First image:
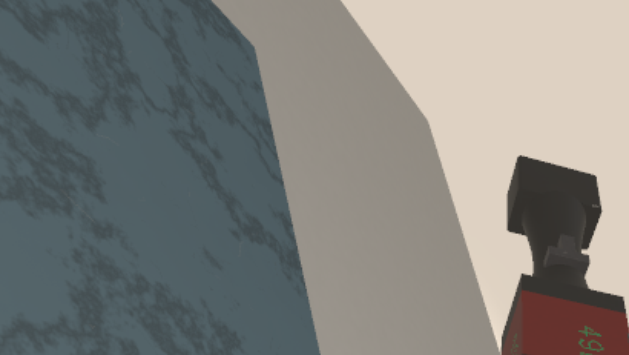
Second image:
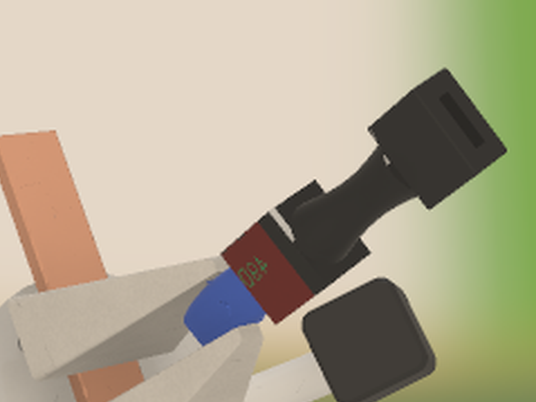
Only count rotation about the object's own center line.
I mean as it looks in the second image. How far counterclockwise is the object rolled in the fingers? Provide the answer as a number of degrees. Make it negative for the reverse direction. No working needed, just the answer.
20.8
